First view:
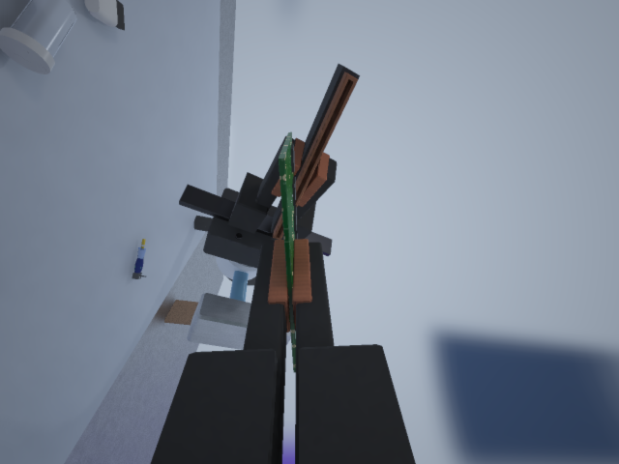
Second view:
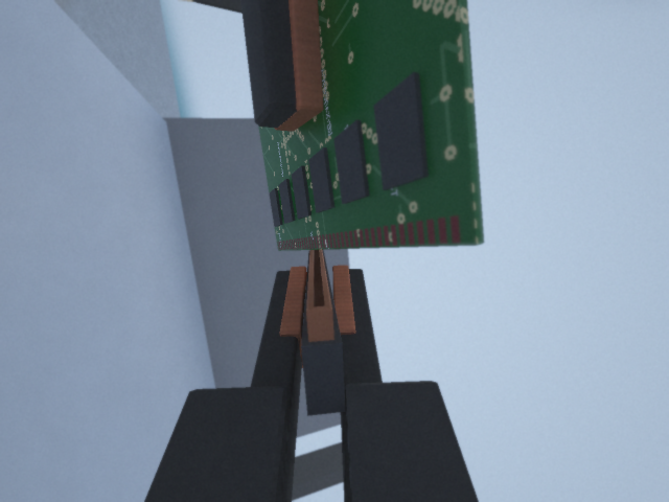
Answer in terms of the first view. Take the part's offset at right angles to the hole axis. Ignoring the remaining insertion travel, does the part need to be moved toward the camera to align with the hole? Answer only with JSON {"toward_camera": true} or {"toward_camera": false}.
{"toward_camera": true}

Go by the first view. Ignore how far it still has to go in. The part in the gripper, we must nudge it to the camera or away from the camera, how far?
To the camera, 22.7 mm.

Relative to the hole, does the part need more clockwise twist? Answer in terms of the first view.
Yes.

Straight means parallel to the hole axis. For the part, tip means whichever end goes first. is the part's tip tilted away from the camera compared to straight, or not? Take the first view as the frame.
yes

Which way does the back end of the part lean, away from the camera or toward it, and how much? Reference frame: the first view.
Toward the camera, 10 degrees.

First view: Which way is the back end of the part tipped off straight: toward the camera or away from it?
The back end is tipped toward the camera.

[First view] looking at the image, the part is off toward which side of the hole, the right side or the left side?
the left side

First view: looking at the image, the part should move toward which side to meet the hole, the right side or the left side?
the right side
